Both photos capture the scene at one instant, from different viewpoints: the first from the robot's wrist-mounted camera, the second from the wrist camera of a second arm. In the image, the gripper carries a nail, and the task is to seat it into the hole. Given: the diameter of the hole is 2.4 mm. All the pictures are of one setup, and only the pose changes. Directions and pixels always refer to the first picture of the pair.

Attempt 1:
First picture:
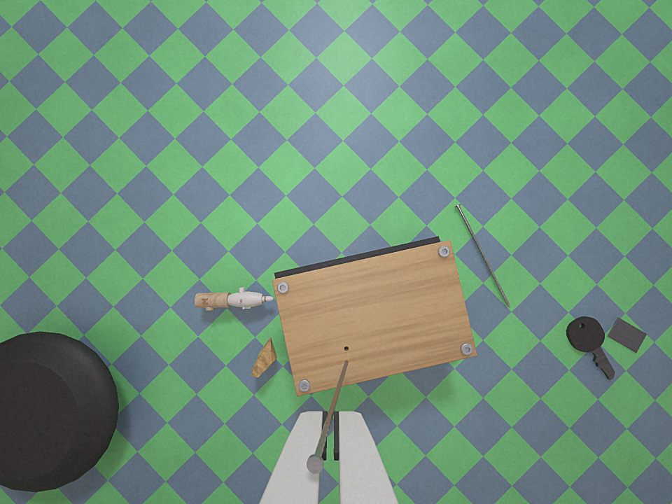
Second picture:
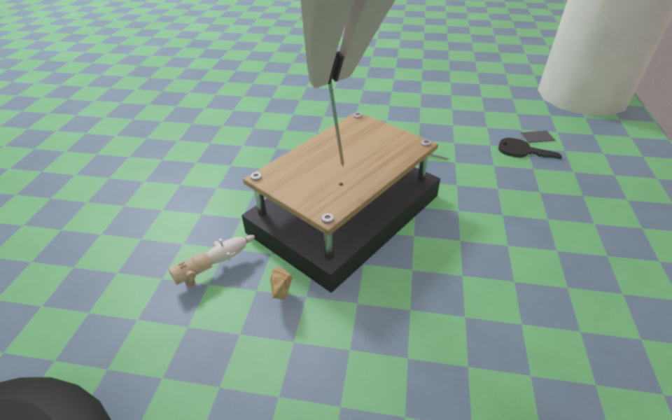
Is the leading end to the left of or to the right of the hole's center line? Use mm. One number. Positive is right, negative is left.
-0.3

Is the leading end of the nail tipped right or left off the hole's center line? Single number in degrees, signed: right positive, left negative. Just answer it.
8
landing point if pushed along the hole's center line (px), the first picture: (346, 352)
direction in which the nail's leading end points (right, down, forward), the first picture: [0.14, 0.02, 0.99]

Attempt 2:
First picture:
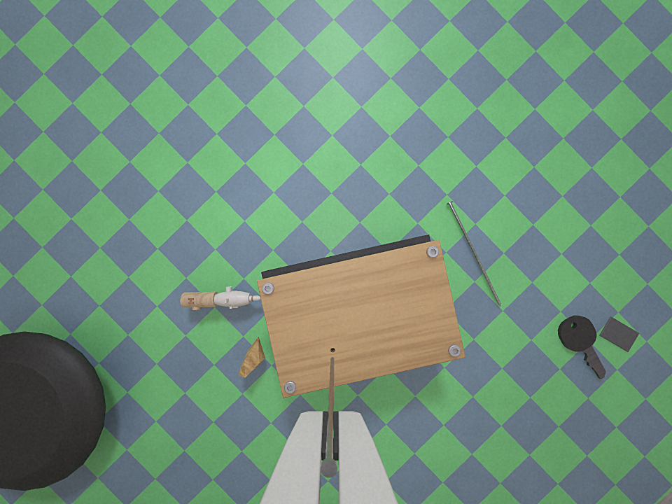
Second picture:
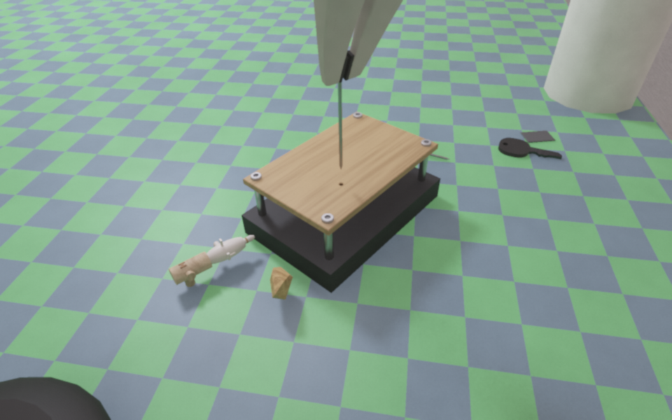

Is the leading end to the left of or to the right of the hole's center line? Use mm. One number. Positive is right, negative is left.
0.0

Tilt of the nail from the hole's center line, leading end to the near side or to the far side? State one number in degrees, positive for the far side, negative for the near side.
0

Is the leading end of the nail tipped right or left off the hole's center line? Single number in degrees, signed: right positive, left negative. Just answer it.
0
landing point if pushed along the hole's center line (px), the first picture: (332, 350)
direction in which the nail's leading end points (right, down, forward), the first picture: [0.00, 0.00, 1.00]

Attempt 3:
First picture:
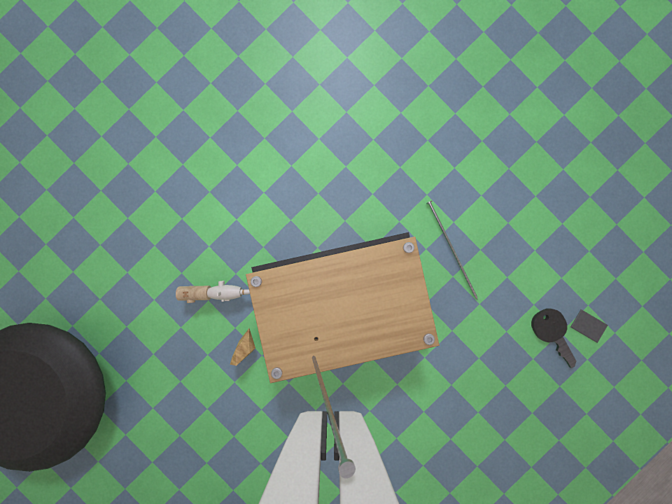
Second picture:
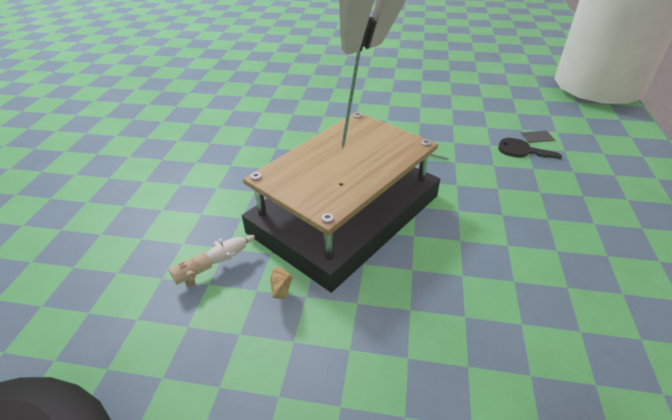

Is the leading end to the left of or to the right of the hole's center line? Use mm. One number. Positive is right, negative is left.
0.3

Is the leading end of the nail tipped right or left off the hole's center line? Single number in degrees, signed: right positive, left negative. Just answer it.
-10
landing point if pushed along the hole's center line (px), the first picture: (316, 341)
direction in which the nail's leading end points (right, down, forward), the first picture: [-0.18, -0.02, 0.98]

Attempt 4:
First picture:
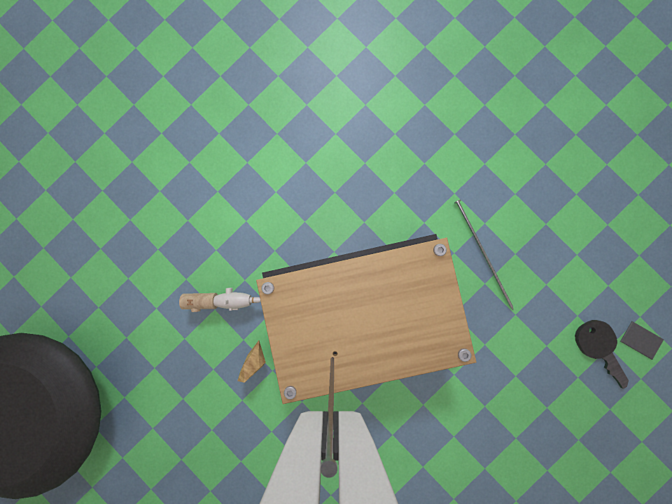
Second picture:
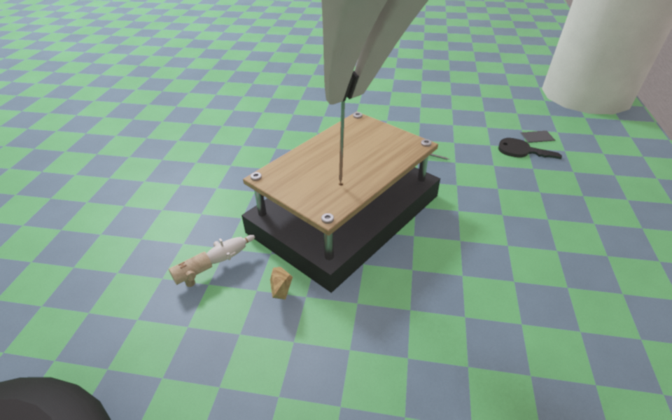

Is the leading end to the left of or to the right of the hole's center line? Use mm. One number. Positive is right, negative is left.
-1.1

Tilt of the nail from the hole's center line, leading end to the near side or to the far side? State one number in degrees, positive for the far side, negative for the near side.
-2

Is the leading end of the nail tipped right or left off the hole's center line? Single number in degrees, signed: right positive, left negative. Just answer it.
-2
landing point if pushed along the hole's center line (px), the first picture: (332, 356)
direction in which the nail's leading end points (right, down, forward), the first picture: [0.00, 0.00, 1.00]
